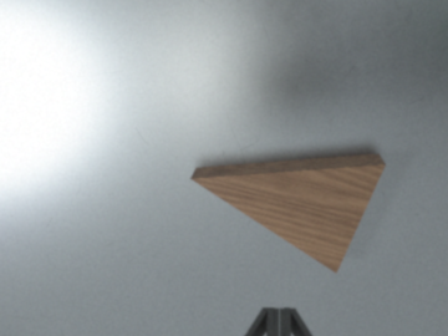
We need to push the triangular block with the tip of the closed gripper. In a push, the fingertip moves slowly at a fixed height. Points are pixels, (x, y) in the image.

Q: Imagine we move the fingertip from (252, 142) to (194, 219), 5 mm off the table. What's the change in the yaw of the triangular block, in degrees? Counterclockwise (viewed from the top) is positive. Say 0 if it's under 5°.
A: 28
